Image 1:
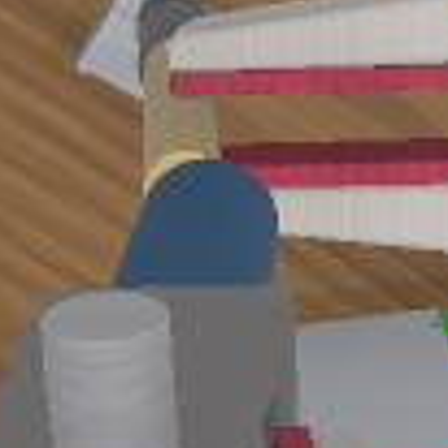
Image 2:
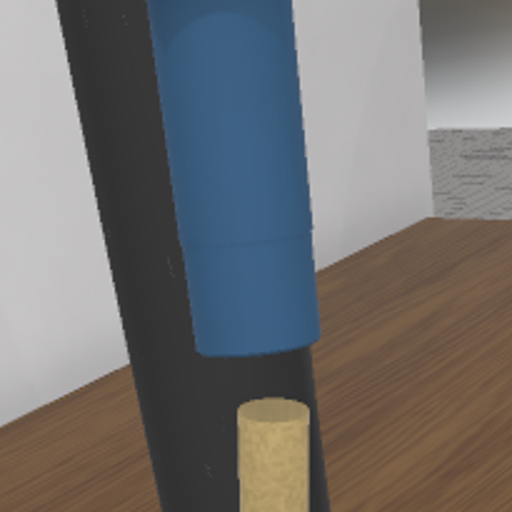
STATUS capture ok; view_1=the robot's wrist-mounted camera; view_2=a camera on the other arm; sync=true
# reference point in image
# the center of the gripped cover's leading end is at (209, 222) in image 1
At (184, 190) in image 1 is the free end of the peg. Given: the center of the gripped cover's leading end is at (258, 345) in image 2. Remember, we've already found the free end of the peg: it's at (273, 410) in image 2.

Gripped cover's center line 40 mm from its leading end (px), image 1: (157, 420)
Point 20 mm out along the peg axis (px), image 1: (187, 246)
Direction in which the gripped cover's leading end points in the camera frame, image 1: [0.12, -0.49, 0.87]
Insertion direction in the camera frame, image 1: [-0.01, -0.39, 0.92]
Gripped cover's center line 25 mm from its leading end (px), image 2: (226, 63)
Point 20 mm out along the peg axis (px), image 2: (271, 206)
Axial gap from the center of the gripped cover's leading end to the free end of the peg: 7.4 mm
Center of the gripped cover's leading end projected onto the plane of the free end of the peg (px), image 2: (259, 417)
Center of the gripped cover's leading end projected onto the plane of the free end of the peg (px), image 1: (207, 202)
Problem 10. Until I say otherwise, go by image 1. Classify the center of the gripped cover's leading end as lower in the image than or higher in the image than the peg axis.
Lower
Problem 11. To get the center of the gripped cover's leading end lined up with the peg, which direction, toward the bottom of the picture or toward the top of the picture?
Up
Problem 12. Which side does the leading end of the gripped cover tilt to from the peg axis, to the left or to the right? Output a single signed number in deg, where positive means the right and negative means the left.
7
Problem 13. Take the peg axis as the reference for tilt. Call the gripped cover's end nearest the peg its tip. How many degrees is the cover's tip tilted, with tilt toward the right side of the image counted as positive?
7°
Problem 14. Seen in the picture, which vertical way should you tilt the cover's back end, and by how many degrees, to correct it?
Up, 7°
